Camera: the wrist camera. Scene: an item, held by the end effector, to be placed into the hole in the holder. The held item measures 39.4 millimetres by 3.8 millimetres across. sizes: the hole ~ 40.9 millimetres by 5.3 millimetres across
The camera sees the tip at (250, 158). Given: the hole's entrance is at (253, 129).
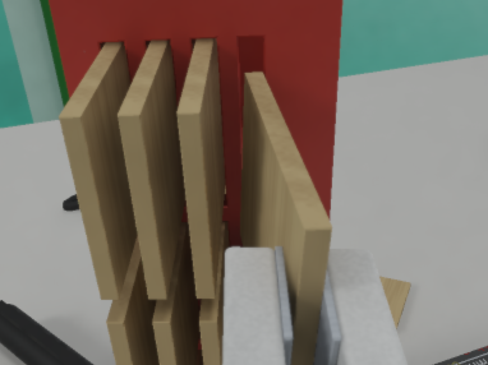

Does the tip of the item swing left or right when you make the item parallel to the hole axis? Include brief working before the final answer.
Tip at (250, 158)
50 mm back along its center line: (290, 292)
If it were straight, that would be at (246, 297)
The difference has a component of 43.3 px right
At about 6.12 px/mm, that's 43.3 / 6.12 = 7.1 mm
Its rear end leans asin(7.1 / 50) = 8° that way, so its tip points left
Answer: Right

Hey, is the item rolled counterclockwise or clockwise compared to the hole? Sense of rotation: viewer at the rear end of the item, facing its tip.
Clockwise

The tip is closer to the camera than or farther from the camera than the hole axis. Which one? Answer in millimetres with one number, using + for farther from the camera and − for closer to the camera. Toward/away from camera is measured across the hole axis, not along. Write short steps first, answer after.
Tip at (250, 158), hole at (253, 129)
Gap along the axis ≈ 4.7 mm
Pushed straight in, it lands at (250, 149)
Its miss has a component of 20.3 px farther from the camera
Scale that way ≈ 4.01 px/mm
Offset = 20.3 / 4.01 = 5.1 mm
Answer: 5.1

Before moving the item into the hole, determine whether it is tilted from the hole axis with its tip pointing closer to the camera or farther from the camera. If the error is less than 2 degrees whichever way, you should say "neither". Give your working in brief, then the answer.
If it were straight, the item would be seen about 27° from end-on
It's seen about 27° from end-on
Its rear end leans 27 - 27 = 0°
Answer: neither
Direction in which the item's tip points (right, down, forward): [-0.11, -0.60, 0.80]
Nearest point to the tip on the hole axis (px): (253, 137)
